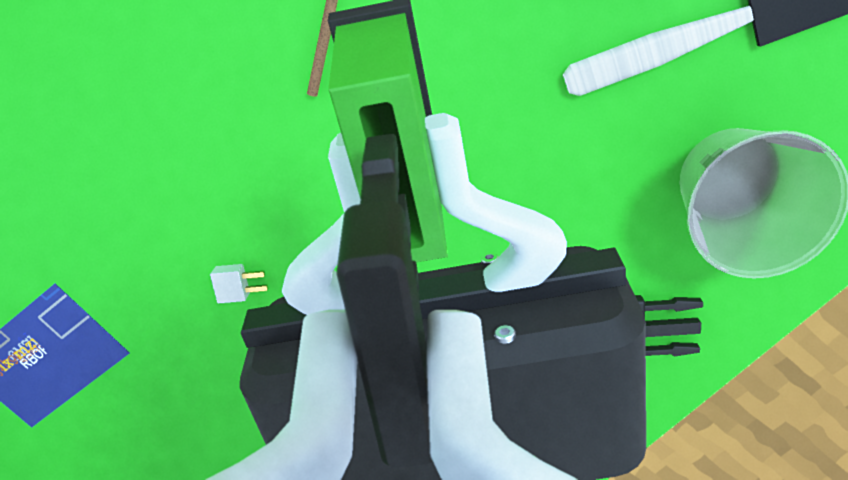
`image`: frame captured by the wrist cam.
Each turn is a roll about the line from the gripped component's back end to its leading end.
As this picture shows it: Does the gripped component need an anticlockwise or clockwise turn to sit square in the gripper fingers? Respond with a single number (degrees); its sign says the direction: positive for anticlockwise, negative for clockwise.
-9
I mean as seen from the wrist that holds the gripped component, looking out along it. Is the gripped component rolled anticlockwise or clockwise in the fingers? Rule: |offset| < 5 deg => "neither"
Anticlockwise
